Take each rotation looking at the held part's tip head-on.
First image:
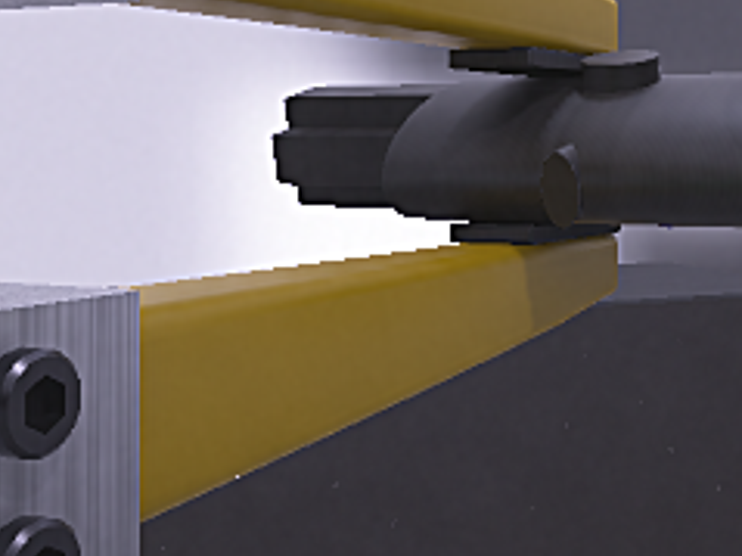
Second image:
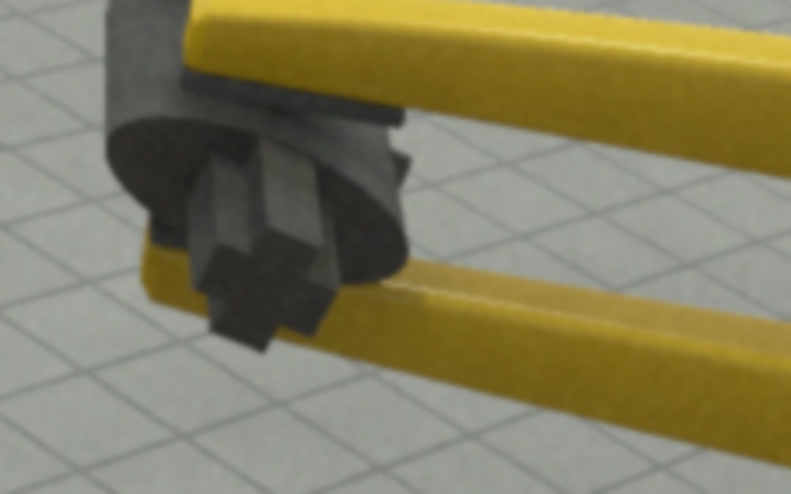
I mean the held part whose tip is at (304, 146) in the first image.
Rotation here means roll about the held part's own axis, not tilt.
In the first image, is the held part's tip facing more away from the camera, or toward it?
Away
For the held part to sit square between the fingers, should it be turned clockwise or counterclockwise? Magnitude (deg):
14° counterclockwise
